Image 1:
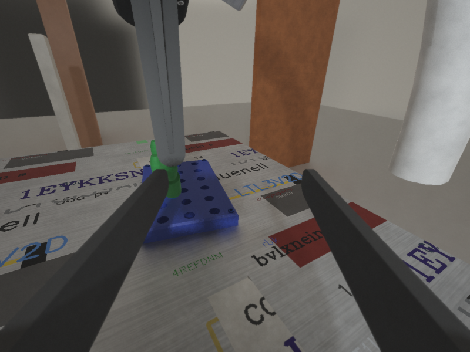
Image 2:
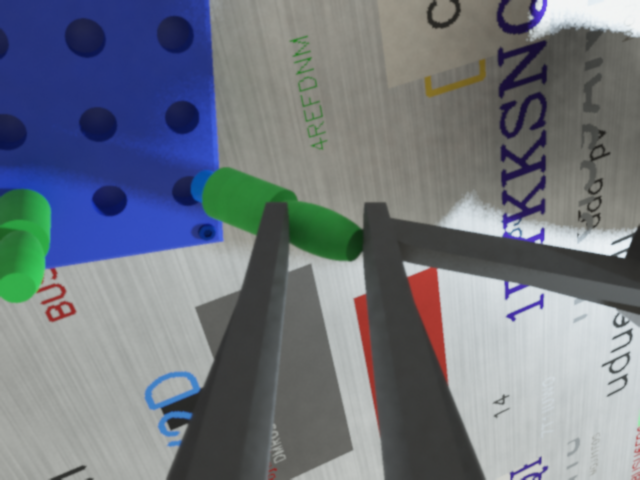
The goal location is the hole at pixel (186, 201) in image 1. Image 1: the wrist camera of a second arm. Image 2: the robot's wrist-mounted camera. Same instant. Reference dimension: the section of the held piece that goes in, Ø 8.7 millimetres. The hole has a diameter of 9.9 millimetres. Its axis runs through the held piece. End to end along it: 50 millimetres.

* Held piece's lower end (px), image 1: (173, 195)
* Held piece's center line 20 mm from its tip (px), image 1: (171, 182)
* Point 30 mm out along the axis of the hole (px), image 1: (183, 174)
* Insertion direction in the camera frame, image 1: [-0.02, 0.89, 0.46]
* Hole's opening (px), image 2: (98, 124)
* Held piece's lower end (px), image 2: (202, 185)
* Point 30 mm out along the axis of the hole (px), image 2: (106, 160)
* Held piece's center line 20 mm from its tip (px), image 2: (258, 207)
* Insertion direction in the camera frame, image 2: [-0.37, -0.43, 0.82]
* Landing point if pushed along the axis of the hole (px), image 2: (186, 156)
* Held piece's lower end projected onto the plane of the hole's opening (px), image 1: (175, 217)
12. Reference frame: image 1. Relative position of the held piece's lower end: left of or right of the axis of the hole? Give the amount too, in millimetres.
10.7 mm left
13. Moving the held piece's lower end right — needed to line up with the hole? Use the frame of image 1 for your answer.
Yes
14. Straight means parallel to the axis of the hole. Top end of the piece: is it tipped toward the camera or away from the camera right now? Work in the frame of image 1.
toward
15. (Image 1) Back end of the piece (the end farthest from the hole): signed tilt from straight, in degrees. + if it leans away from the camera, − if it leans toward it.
-30°
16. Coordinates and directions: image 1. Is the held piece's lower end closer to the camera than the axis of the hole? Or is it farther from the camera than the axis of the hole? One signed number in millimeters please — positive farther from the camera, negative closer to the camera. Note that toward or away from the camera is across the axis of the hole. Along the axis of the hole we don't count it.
-23.6
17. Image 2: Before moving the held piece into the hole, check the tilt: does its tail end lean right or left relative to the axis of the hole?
Right
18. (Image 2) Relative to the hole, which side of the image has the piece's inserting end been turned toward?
Left
